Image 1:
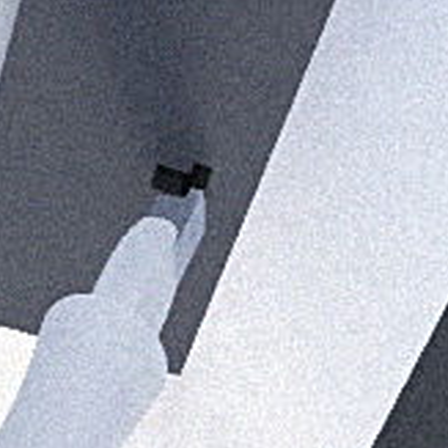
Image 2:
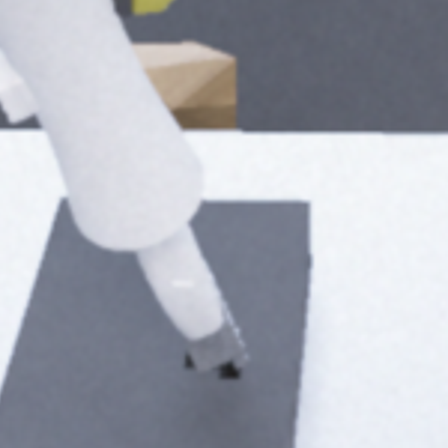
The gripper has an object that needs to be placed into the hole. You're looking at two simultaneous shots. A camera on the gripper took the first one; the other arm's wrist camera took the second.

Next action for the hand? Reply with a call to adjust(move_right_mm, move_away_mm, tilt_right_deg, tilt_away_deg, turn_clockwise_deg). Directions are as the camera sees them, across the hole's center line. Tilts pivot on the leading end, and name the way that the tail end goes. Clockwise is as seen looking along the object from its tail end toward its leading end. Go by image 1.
adjust(-0.4, -1.9, 17, -8, 20)
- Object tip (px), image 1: (182, 205)
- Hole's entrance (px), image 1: (178, 183)
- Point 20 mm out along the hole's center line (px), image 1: (177, 274)
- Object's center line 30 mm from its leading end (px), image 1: (91, 378)
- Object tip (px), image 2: (220, 356)
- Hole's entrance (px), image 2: (213, 360)
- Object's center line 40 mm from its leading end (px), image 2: (88, 89)
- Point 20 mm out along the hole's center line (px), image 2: (203, 207)
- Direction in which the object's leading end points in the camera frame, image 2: [0.31, 0.63, 0.71]
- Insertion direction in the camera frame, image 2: [0.05, 0.80, 0.60]
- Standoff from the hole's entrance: 1.9 mm
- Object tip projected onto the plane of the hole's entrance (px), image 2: (221, 369)
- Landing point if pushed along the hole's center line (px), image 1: (182, 197)
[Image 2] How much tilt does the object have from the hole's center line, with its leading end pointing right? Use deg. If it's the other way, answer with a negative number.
+15
